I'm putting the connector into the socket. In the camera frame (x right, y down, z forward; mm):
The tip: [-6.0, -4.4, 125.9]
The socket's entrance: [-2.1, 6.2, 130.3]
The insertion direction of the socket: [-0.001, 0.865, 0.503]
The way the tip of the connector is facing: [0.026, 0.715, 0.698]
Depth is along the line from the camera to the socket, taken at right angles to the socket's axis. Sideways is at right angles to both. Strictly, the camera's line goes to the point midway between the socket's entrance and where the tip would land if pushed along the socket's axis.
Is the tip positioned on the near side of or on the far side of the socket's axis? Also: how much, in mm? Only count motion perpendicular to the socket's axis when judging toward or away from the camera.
Far side, 1.7 mm
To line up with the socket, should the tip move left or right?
Right
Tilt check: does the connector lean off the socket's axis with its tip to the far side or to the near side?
Far side
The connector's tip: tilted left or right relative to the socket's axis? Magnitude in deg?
Right, 2.0°
